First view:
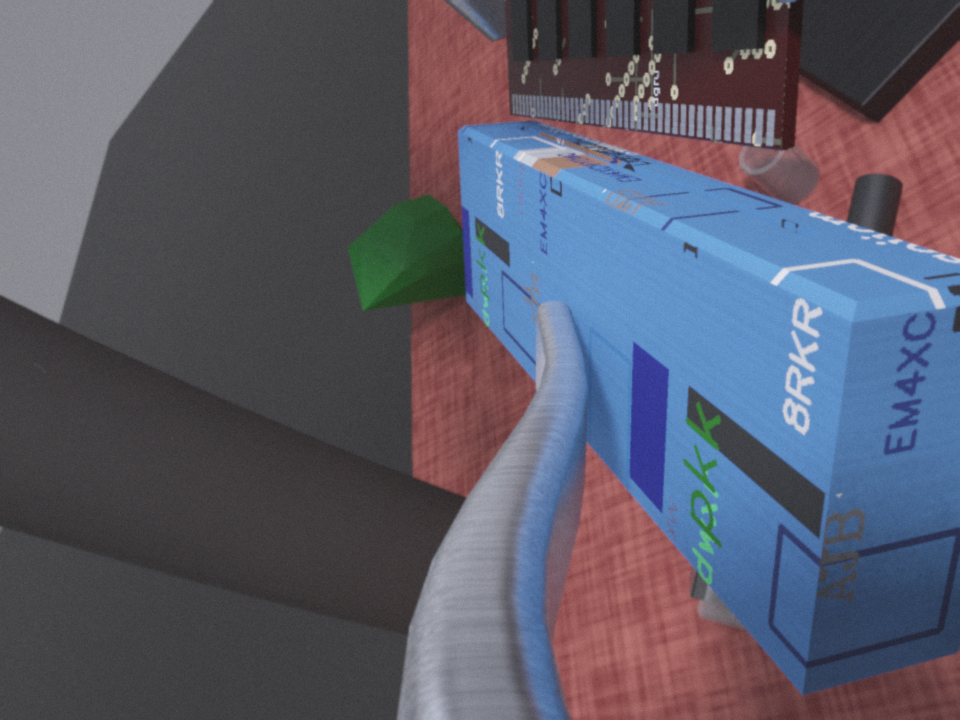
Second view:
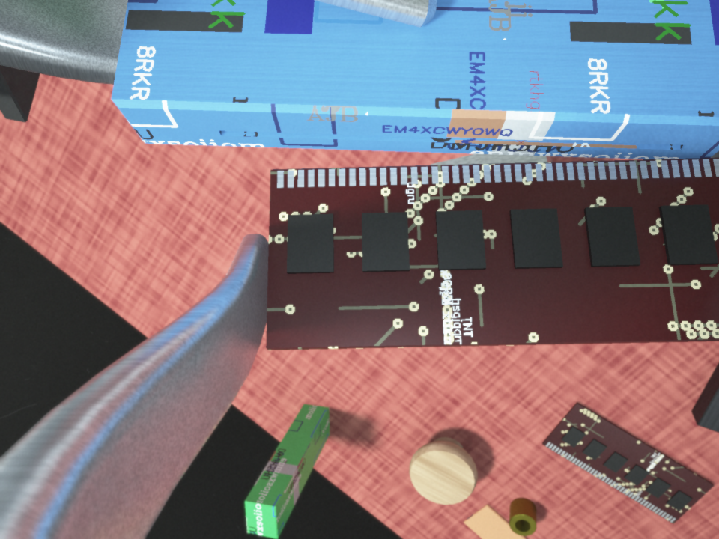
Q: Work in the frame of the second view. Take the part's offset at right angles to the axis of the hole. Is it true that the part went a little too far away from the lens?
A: Yes
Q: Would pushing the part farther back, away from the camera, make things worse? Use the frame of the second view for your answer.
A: Yes
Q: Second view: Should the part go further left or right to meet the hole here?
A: left
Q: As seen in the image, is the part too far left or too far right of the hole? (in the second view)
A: Too far right
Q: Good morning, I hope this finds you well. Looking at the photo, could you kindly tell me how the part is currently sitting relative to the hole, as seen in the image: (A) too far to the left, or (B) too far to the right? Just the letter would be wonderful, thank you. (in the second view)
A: B
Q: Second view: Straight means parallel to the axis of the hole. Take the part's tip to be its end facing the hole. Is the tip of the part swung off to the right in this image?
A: No.
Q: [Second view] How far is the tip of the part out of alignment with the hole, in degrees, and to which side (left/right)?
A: 3.3 degrees, left
